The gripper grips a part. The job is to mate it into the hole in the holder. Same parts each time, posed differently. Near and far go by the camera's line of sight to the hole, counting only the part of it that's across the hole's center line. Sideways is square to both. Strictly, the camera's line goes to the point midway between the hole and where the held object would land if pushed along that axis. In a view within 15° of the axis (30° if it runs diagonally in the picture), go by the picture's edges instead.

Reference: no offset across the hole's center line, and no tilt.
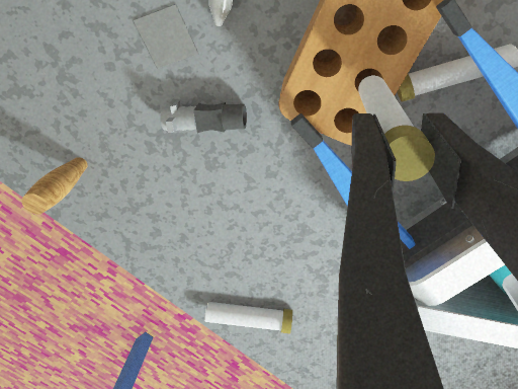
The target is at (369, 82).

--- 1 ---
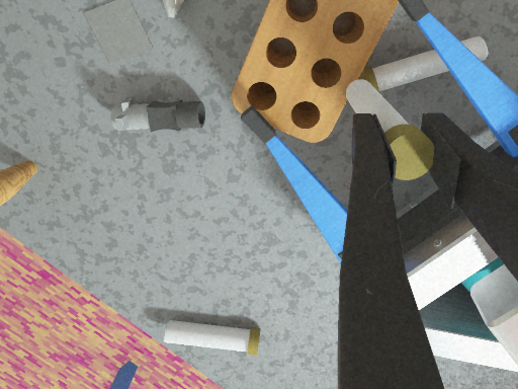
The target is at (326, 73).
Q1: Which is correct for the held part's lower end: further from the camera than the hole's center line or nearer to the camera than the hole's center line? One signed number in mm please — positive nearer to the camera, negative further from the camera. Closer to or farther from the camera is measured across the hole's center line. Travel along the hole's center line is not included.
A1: -17.6
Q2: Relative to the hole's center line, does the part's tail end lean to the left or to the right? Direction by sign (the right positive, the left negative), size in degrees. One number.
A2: 5
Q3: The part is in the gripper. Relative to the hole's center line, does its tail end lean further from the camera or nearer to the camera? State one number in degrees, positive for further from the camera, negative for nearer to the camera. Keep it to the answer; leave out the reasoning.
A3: 3

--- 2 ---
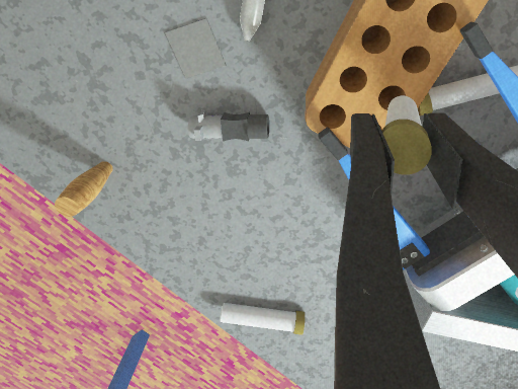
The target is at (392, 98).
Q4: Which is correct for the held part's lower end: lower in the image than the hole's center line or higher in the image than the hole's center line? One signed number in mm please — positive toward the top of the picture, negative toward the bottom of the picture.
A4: 1.8
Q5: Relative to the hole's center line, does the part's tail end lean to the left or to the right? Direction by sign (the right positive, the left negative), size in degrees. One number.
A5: -14
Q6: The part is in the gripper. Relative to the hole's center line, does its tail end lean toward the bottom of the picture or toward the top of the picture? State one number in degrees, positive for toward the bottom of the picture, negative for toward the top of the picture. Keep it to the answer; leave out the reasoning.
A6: -11
